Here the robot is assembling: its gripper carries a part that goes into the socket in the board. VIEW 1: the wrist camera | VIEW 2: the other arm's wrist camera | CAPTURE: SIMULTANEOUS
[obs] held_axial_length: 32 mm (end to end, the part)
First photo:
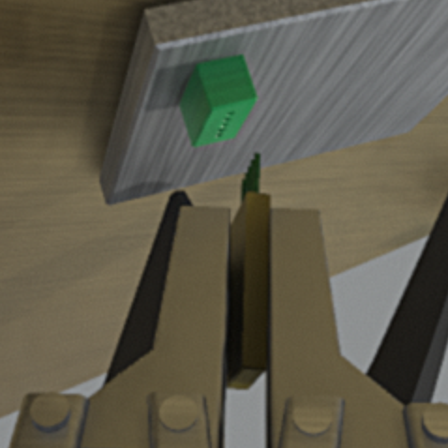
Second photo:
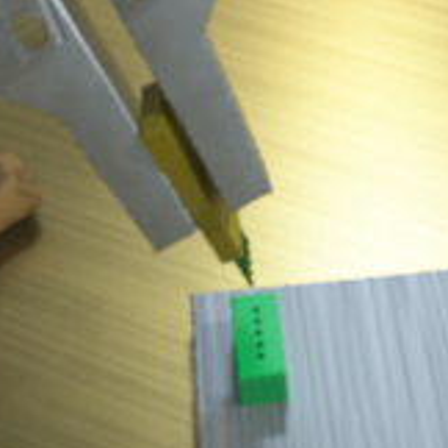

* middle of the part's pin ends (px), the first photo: (250, 167)
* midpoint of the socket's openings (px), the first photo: (224, 125)
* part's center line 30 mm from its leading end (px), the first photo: (246, 362)
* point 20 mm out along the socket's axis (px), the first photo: (261, 242)
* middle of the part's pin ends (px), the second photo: (250, 264)
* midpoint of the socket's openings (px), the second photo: (257, 332)
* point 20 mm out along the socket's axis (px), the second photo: (246, 245)
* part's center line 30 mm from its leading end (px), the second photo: (159, 120)
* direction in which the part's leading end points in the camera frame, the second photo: [0.33, 0.62, 0.71]
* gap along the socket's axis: 9.5 mm
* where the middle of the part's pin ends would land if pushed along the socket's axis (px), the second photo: (255, 303)
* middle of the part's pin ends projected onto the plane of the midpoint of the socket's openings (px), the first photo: (232, 110)
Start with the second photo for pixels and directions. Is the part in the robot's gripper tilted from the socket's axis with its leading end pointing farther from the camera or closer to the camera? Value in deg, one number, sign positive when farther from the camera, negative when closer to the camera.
-6
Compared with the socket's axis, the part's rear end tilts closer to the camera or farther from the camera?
farther
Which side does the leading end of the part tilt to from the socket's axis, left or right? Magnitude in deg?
right, 20°
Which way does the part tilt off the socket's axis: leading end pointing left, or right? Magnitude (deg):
right, 20°
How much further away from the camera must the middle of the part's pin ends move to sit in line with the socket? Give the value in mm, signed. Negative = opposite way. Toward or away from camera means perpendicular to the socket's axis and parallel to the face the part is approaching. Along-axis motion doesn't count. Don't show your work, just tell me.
-6.5
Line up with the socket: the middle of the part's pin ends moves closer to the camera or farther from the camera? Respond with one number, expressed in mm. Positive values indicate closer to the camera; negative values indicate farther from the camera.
+6.5
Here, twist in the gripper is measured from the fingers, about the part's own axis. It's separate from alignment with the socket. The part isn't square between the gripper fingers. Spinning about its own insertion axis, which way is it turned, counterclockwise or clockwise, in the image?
clockwise
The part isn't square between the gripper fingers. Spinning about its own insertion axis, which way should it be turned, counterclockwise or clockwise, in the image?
counterclockwise
